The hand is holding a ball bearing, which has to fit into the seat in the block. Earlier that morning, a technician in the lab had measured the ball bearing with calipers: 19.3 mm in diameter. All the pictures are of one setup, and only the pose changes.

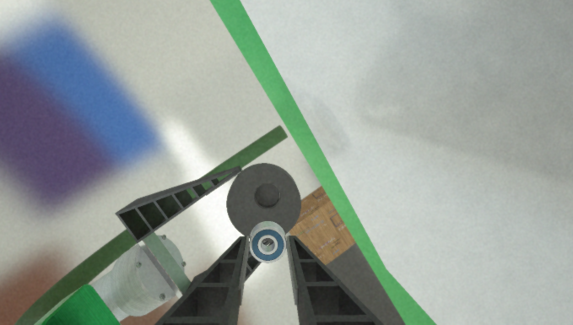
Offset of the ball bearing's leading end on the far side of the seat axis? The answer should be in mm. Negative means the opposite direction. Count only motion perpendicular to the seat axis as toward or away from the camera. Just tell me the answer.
0
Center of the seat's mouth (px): [267, 196]
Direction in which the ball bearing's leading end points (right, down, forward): [-0.01, -0.04, 1.00]

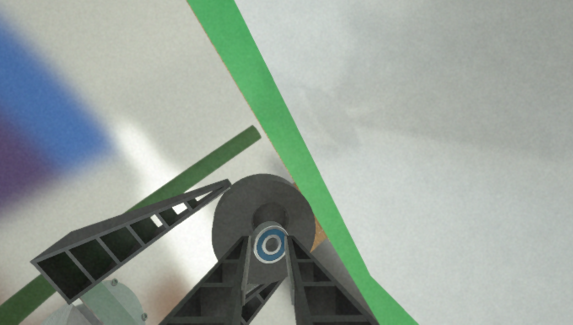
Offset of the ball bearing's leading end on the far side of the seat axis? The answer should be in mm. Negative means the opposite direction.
4
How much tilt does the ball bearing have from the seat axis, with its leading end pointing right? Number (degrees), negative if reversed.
-9
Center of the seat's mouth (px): [270, 220]
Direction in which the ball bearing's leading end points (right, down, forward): [-0.31, -0.03, 0.95]

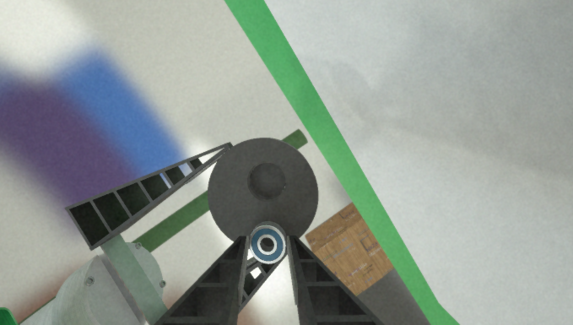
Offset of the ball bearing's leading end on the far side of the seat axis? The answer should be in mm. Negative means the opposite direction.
29
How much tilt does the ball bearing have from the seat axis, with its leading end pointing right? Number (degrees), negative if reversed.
4
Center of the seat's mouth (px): [267, 181]
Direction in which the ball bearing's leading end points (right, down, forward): [0.16, 0.04, 0.99]

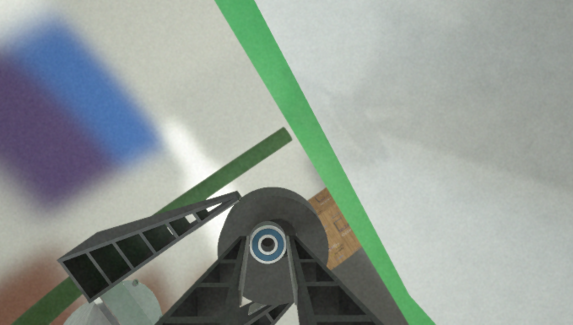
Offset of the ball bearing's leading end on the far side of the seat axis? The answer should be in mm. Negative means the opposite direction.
-1
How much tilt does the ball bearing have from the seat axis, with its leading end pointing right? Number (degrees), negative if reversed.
-2
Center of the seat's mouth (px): [278, 238]
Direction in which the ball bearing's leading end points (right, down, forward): [-0.03, 0.03, 1.00]

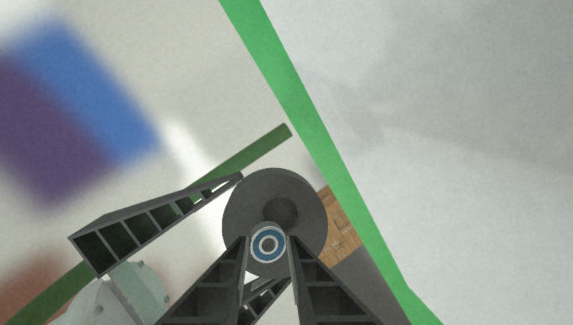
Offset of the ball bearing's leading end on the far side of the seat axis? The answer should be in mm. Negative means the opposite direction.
9
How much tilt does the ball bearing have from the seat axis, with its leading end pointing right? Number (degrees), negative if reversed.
-11
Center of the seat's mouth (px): [280, 215]
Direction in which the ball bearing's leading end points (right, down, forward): [-0.20, -0.06, 0.98]

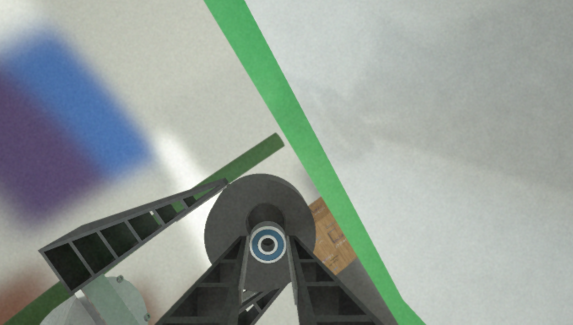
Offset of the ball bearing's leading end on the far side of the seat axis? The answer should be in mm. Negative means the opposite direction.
8
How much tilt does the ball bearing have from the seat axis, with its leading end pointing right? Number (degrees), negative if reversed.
2
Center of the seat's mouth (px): [265, 222]
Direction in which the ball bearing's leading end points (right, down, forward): [-0.01, -0.04, 1.00]
